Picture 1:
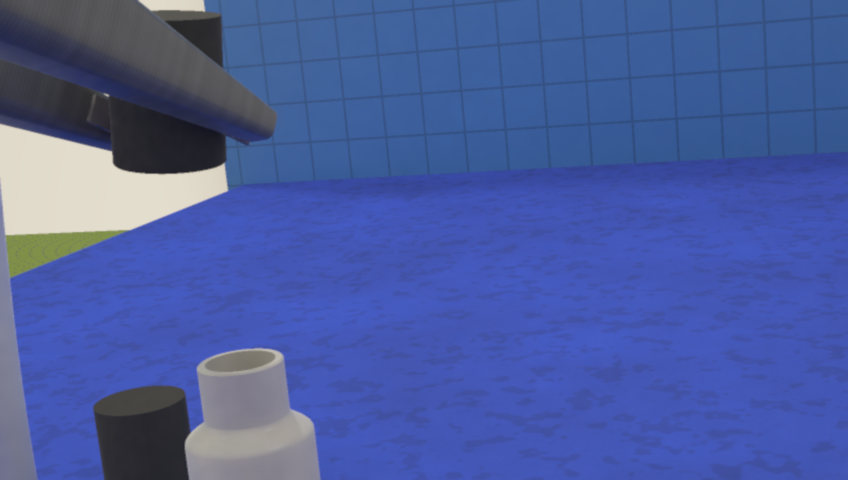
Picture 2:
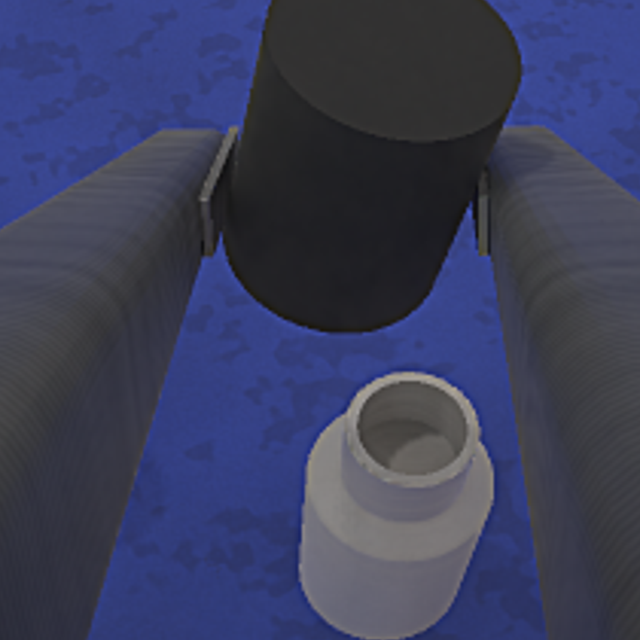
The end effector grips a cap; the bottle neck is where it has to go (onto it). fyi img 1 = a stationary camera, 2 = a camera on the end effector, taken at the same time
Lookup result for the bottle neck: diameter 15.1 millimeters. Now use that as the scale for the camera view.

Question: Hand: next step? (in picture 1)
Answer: Tilt the cap's top 5° left and 6° away from the camera, pivoting on its leading end. Move the cap 7.4 mm right and 7.8 mm toward the camera. Then push it straight on.
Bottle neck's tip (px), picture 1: [240, 360]
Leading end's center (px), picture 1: [170, 162]
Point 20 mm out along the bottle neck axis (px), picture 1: [225, 248]
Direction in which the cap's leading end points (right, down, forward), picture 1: [-0.01, 0.96, 0.27]
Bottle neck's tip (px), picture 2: [412, 427]
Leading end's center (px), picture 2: [331, 243]
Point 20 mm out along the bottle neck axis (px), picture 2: [433, 333]
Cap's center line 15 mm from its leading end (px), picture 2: [366, 132]
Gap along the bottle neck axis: 35.0 mm
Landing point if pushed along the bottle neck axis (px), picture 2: [315, 428]
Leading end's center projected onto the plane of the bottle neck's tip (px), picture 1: [196, 355]

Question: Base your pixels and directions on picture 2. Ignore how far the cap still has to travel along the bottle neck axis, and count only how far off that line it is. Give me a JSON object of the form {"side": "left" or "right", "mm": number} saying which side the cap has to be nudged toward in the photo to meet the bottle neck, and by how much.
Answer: {"side": "right", "mm": 10.6}

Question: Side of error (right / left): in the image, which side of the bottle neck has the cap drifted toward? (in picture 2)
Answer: Left
